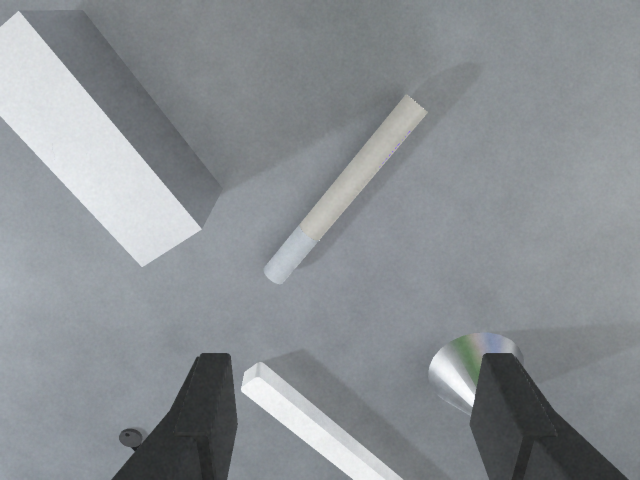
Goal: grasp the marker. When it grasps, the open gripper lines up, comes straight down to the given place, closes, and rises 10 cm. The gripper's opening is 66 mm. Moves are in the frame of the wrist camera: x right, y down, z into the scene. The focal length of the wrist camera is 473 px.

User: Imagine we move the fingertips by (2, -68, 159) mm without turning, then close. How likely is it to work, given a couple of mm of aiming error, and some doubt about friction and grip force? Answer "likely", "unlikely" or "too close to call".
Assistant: too close to call

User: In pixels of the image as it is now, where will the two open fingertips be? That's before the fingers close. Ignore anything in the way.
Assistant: (284, 196) and (392, 196)

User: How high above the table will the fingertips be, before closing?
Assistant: 8 mm
